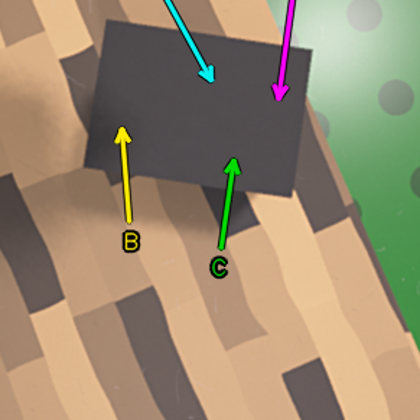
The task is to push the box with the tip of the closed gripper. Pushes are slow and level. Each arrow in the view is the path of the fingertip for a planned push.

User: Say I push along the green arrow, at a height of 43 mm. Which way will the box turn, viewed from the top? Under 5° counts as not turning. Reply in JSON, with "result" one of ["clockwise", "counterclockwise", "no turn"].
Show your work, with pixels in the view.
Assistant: The push goes from [221, 247] to [233, 160].
In the view, it goes mostly up.
The center of mass is at [198, 117].
The push's line passes right of the center of mass.
Pushing up, right of the center of mass, turns it counterclockwise.
Answer: {"result": "counterclockwise"}
